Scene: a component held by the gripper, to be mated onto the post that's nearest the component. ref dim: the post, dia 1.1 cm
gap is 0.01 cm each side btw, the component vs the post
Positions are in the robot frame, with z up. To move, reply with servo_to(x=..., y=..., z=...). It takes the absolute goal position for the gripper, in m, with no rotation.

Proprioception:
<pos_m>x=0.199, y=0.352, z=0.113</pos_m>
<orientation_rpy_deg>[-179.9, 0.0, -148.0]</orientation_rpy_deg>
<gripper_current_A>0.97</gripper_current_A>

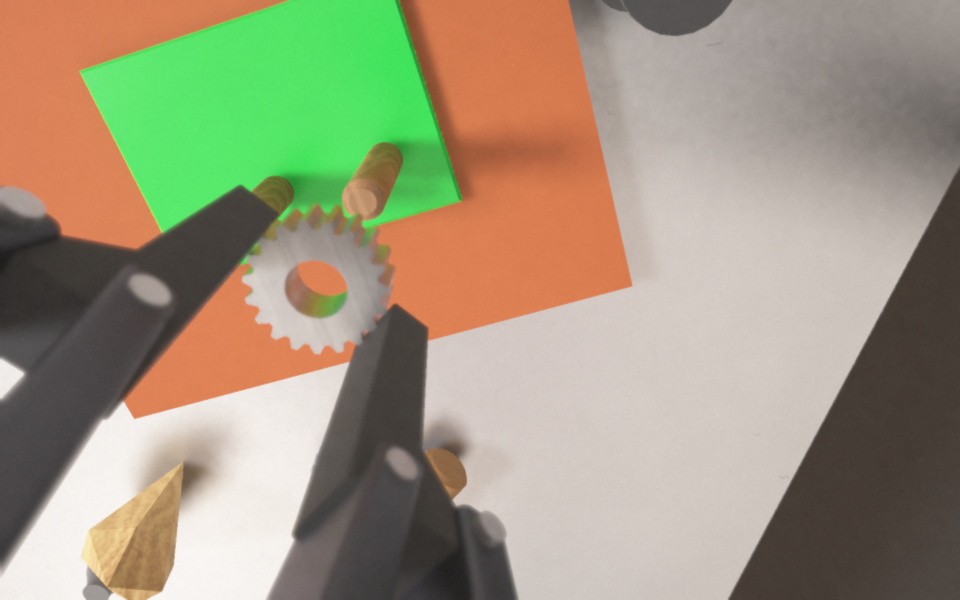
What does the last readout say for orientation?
[-179.9, 0.0, -148.0]
